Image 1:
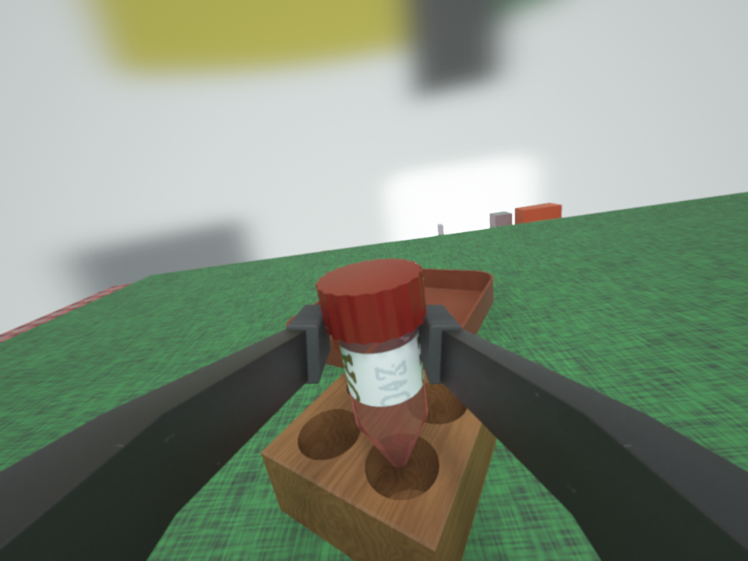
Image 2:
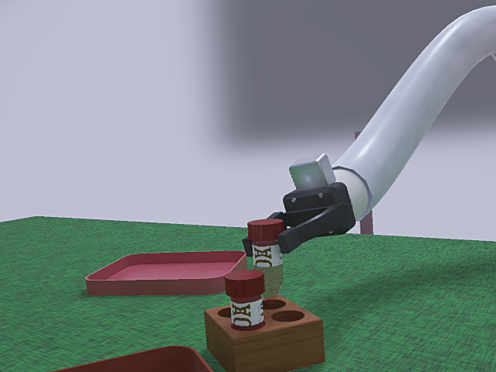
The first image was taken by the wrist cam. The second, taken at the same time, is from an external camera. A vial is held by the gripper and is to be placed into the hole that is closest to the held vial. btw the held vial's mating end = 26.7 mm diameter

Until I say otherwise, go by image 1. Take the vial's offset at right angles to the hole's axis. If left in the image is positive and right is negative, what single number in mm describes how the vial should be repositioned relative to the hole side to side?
-0.7 mm
